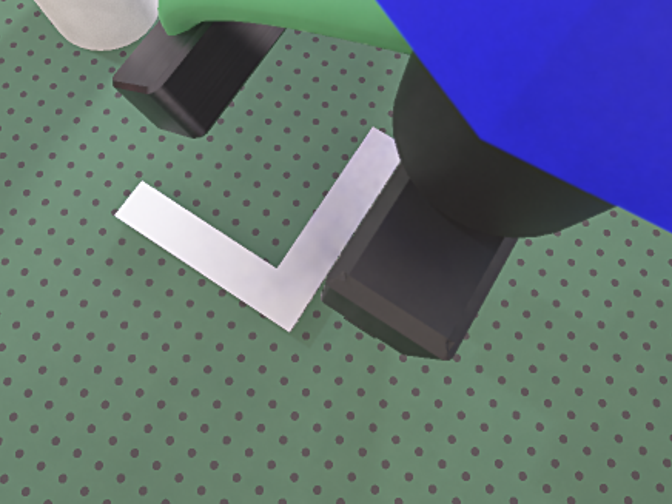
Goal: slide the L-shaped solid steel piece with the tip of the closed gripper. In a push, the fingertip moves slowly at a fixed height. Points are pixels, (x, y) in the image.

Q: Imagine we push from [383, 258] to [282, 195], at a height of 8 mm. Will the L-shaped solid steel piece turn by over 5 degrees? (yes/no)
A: yes
